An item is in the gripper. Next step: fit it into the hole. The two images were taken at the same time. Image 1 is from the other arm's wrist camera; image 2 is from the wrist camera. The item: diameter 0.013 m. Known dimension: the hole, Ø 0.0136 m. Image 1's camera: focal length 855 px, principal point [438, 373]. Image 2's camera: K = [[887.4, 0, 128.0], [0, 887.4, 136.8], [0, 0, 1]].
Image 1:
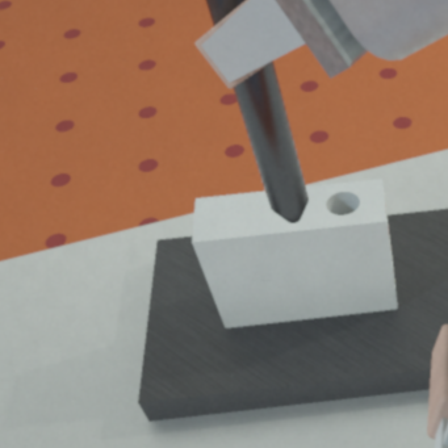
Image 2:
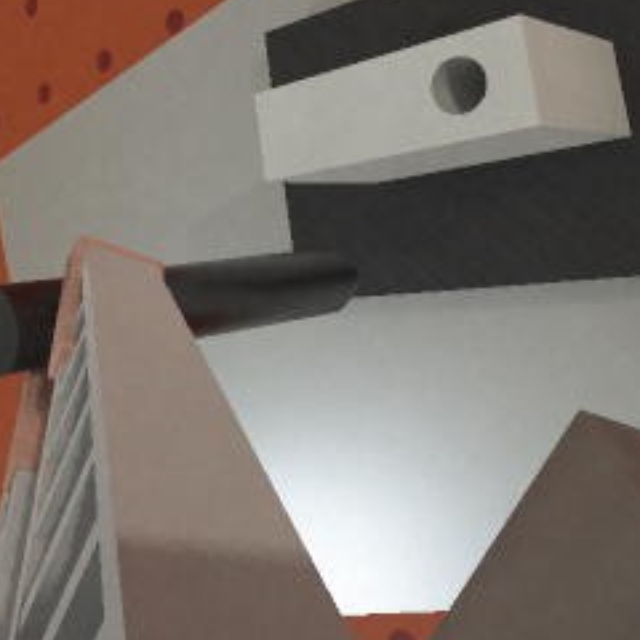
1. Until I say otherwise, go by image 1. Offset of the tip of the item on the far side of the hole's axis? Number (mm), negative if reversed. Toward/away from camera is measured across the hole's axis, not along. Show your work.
Image 1: leading end at [293, 217], hole at [343, 203]
Image 2: leading end at [349, 276], hole at [458, 85]
Let g be the gap along the axis, d the offset away from image 1's camera, and s the offset to the right in image 1
s ≈ -18.5 mm
In image 1 it looks -2.2 mm out along the axis: 0.74 g + 0.67 d + 0.02 s = -2.2
In image 2 it looks 42.6 mm across the axis (down is positive): -0.87 d - 0.49 s = 42.6
Solving: g = 32.4 mm, d = -38.5 mm
Final answer: -38.5
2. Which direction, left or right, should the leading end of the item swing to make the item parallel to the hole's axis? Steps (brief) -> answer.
Leading end at [293, 217]
50 mm back along its center line: [258, 95]
If it were straight, that would be at [263, 91]
The difference has a component of 4.6 px left
At about 3.48 px/mm, that's 4.6 / 3.48 = 1.3 mm
Its rear end leans asin(1.3 / 50) = 1° that way, so its leading end points right
Final answer: left
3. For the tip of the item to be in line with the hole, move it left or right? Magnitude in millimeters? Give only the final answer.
right, 18.5 mm
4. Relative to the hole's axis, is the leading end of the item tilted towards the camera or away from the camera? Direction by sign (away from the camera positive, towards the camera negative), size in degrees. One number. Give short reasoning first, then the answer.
Leading end at [293, 217]
50 mm back along its center line: [258, 95]
If it were straight, that would be at [263, 91]
The difference has a component of 2.5 px towards the camera
At about 2.09 px/mm, that's 2.5 / 2.09 = 1.2 mm
Its rear end leans asin(1.2 / 50) = 1° that way, so its leading end points away from the camera
Final answer: +1
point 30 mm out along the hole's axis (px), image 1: [332, 142]
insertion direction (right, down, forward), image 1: [0.04, 0.58, 0.81]
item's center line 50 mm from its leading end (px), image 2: [175, 303]
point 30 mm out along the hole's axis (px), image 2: [386, 73]
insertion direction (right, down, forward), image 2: [0.74, 0.04, 0.67]
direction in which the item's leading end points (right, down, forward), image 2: [0.76, 0.01, 0.65]
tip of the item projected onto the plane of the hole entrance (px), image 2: [430, 268]
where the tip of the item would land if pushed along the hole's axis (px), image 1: [309, 282]
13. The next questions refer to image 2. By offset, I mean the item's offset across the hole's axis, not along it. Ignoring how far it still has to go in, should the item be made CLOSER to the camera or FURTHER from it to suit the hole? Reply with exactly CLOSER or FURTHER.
CLOSER
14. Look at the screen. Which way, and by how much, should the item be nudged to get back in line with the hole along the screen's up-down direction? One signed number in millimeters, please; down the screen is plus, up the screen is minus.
-42.2 mm
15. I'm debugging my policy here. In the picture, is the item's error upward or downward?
Downward
